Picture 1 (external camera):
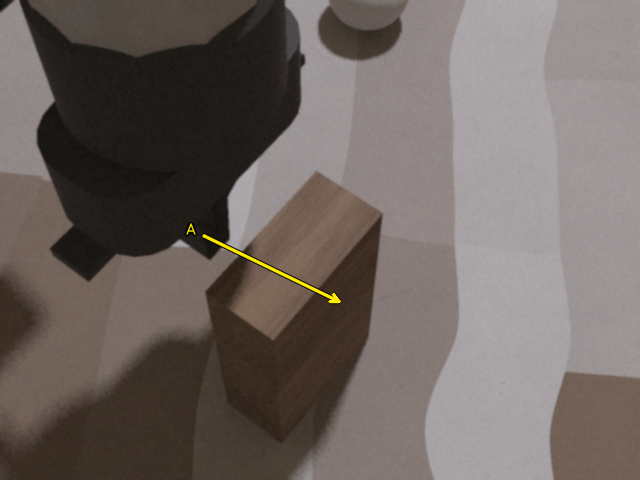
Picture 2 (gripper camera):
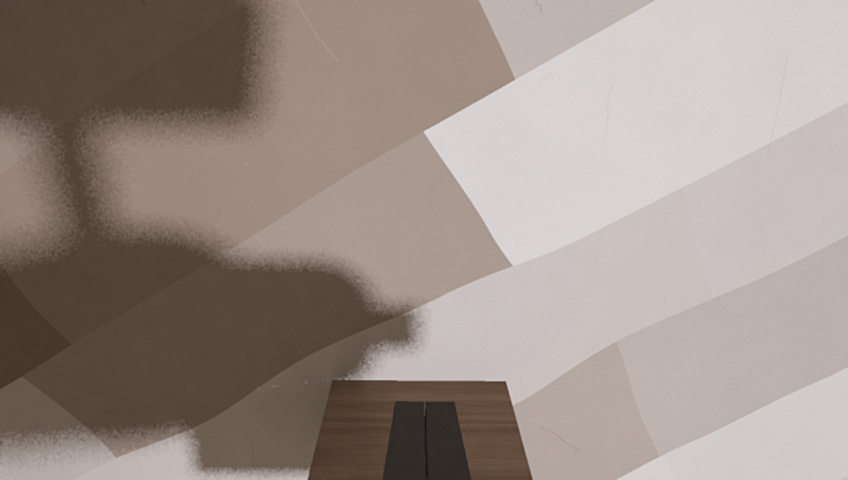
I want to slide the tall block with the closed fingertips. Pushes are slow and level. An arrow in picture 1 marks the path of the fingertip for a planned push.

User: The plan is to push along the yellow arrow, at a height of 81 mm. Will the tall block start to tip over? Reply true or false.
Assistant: true
